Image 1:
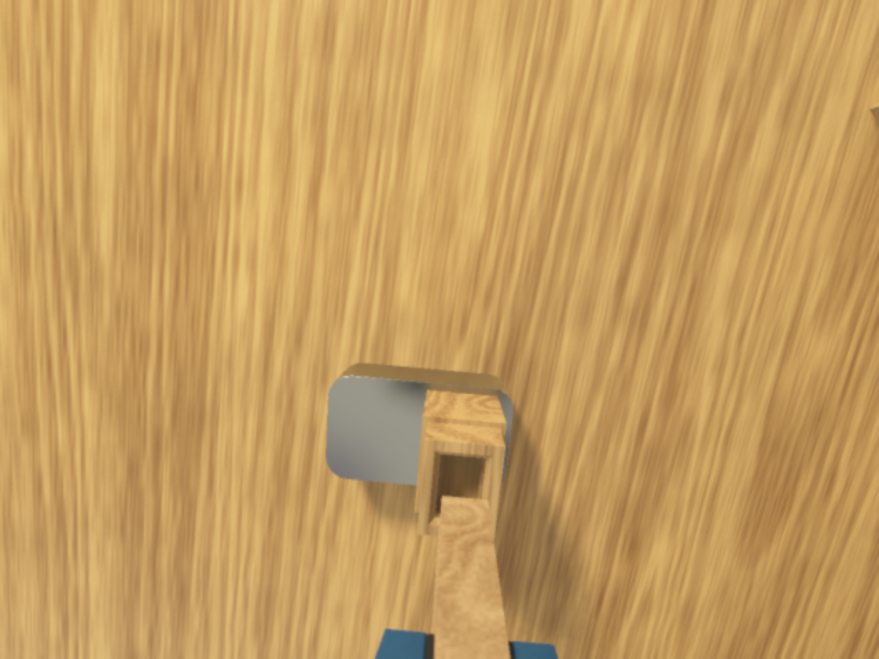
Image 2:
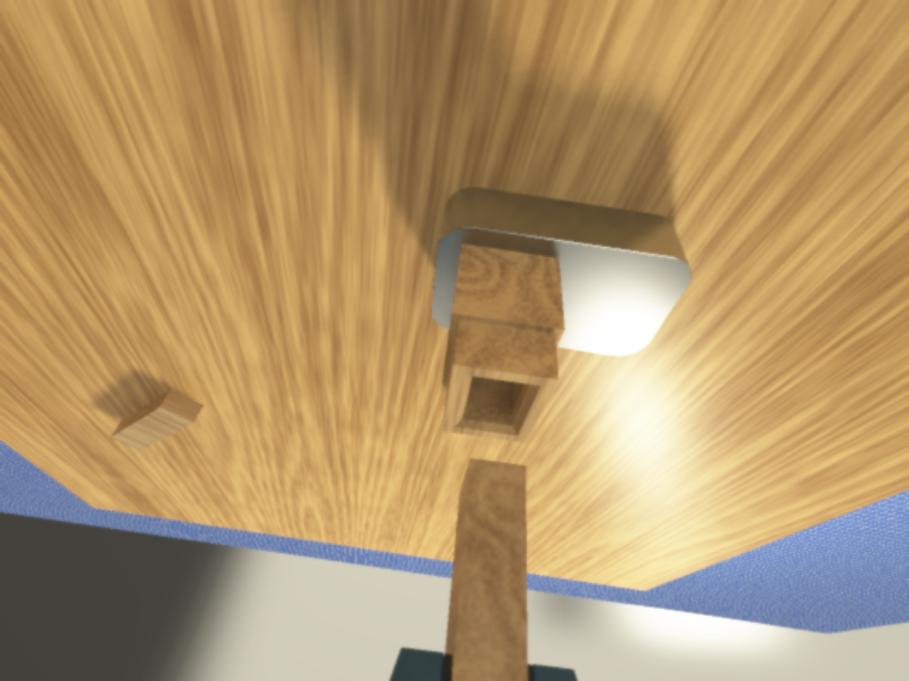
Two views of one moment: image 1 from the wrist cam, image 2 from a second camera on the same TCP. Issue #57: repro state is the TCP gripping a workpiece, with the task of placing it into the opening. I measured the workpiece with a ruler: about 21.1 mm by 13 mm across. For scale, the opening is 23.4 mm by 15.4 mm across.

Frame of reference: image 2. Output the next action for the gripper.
It's lined up and straight, so slide it straight in.
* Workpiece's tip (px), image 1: (461, 531)
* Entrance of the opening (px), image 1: (460, 491)
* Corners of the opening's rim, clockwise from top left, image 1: (440, 456), (486, 461), (479, 525), (434, 520)
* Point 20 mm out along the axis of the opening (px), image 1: (461, 529)
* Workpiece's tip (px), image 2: (490, 479)
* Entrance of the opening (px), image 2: (493, 408)
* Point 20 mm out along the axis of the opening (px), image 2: (490, 477)
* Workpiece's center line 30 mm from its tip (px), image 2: (483, 621)
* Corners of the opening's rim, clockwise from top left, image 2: (472, 380), (531, 388), (512, 431), (461, 424)
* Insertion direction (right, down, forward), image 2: [0.10, -0.76, 0.64]
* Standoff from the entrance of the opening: 20.7 mm
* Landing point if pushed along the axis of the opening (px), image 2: (493, 407)
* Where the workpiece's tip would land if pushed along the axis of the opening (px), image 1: (460, 491)
